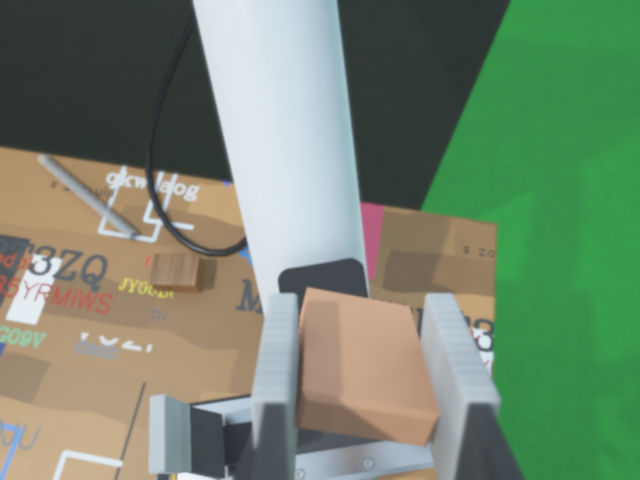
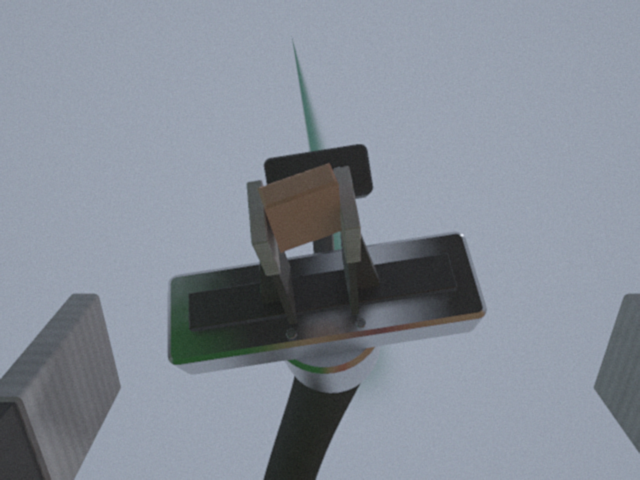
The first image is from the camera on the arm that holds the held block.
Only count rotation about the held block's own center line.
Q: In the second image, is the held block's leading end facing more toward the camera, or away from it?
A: toward
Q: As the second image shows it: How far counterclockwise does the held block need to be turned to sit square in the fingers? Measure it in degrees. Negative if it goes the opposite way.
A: -12
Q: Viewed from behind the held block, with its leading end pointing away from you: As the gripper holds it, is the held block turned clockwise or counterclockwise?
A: clockwise
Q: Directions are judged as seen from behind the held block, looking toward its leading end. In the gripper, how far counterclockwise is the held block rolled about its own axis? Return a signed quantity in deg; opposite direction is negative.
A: -12
